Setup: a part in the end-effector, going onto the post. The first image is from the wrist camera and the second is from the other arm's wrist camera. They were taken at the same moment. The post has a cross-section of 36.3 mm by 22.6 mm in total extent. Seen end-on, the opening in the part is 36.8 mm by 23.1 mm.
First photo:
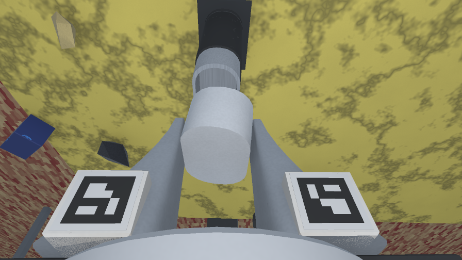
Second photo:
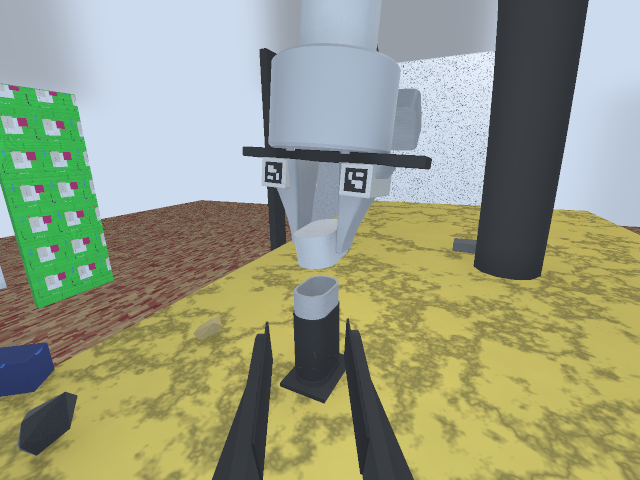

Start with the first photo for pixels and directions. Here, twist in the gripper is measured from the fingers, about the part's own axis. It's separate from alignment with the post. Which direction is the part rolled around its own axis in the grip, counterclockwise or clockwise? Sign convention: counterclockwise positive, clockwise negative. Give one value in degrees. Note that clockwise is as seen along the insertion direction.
+1

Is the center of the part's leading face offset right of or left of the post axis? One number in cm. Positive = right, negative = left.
+0.40

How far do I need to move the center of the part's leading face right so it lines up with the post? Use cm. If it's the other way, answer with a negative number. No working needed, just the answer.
-0.40

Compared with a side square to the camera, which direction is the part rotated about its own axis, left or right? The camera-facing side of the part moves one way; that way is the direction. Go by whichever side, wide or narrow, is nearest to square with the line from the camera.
Left

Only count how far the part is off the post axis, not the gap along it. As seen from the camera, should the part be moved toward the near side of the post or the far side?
far

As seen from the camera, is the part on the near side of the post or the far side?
near

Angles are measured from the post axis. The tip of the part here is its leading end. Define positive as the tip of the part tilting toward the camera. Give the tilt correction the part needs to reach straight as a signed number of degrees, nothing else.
-6

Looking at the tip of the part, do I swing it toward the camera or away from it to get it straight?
Away

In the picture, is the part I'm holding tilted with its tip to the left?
No

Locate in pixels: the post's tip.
[216, 96]

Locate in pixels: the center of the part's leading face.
[222, 121]

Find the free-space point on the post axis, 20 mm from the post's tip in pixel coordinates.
[212, 124]

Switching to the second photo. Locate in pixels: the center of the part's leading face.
[323, 256]

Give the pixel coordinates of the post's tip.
[316, 285]

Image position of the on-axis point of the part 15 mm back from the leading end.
[321, 234]

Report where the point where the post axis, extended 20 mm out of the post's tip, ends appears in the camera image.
[316, 257]

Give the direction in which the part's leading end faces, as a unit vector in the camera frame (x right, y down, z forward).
[0.12, 0.94, 0.32]

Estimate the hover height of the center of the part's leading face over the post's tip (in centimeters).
2.01 cm

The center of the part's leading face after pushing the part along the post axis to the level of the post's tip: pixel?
[324, 285]

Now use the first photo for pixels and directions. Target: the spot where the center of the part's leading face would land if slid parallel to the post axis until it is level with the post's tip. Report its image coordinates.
[224, 92]
